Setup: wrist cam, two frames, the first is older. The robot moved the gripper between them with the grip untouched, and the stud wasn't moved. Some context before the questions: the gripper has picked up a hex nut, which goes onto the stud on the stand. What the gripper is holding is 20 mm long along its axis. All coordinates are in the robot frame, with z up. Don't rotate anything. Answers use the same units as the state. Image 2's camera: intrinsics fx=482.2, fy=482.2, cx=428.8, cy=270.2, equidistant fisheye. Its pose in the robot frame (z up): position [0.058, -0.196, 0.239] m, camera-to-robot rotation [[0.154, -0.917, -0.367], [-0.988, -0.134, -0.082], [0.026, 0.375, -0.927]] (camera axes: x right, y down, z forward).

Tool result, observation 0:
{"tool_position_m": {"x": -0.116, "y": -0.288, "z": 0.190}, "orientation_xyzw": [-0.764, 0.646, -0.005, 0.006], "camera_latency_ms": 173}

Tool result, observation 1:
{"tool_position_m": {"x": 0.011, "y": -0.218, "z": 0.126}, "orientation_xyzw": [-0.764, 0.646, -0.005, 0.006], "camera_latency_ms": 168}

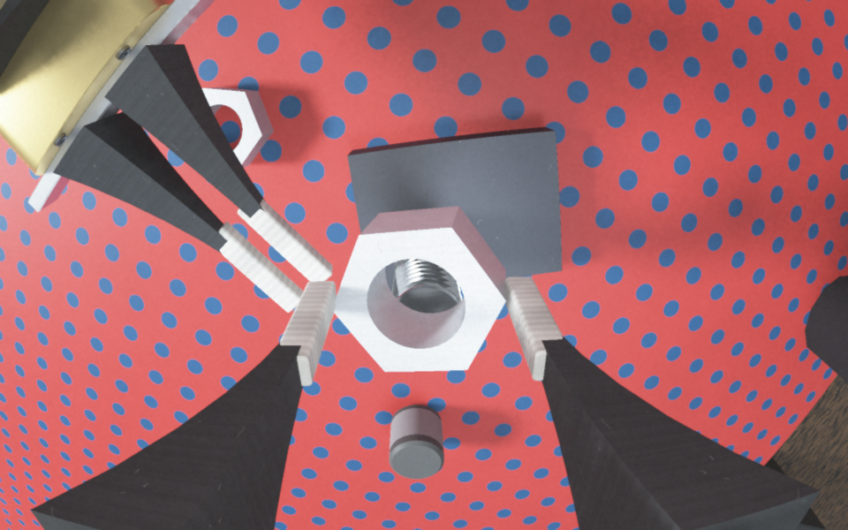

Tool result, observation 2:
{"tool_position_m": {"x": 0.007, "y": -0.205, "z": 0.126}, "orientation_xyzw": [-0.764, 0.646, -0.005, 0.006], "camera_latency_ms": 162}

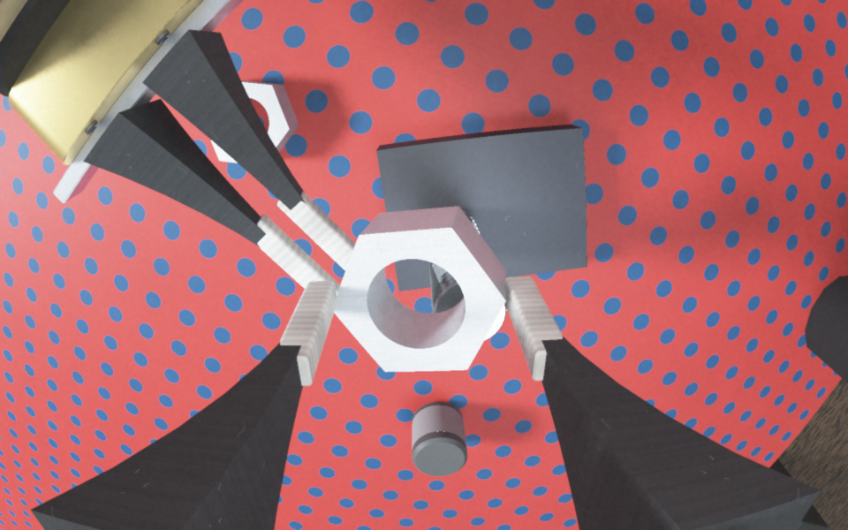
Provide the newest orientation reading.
[-0.764, 0.646, -0.005, 0.006]
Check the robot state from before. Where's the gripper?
{"x": 0.007, "y": -0.205, "z": 0.126}
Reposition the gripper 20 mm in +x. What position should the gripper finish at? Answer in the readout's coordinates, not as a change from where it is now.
{"x": 0.027, "y": -0.205, "z": 0.126}
